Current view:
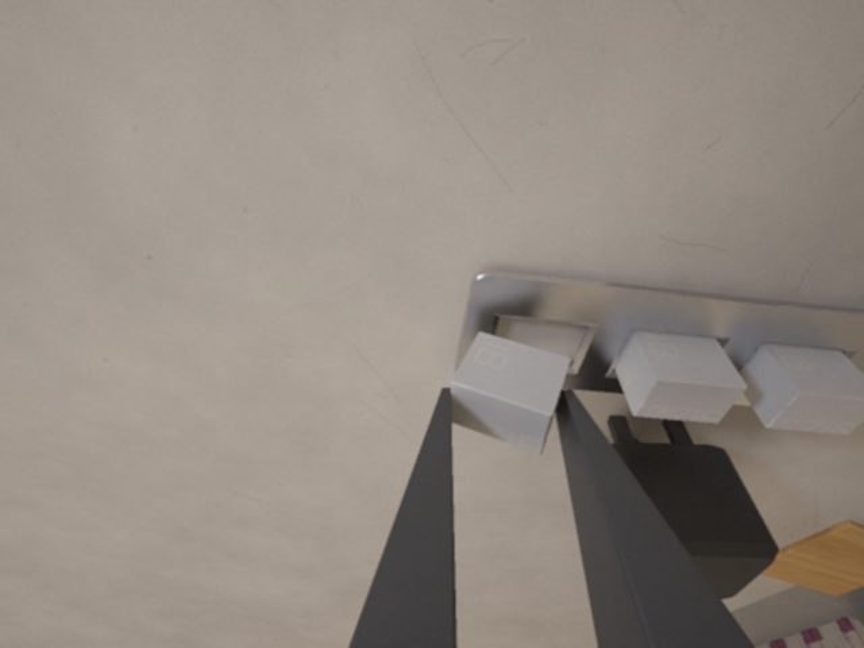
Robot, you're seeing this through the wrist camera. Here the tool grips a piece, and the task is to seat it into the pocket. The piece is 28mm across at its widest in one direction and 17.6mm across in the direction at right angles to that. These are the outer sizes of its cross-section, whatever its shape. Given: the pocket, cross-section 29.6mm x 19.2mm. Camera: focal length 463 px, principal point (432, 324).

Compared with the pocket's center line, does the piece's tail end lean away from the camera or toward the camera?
toward
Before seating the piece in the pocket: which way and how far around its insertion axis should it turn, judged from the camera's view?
clockwise 6°
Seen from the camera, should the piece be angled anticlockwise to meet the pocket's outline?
No
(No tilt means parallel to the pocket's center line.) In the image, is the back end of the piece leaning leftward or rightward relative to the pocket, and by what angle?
Leftward, 22°
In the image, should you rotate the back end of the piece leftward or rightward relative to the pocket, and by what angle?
Rightward, 22°
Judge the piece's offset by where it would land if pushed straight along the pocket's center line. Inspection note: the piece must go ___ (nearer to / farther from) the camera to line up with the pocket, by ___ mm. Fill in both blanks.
Farther from, 4.4 mm
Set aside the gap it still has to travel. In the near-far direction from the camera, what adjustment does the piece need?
Move it farther from the camera.
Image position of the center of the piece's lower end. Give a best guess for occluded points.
(520, 364)
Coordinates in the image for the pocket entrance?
(538, 345)
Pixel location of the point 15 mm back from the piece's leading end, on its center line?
(505, 397)
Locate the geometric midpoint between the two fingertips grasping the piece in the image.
(504, 399)
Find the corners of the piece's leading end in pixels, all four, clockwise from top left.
(481, 332), (569, 357), (558, 396), (477, 370)
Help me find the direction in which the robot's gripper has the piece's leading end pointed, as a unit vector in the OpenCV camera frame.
[0.41, -0.58, 0.70]
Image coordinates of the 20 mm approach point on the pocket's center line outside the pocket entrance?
(548, 391)
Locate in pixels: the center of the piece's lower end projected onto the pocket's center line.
(543, 370)
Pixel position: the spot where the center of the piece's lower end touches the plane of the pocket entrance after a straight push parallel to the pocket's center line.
(516, 340)
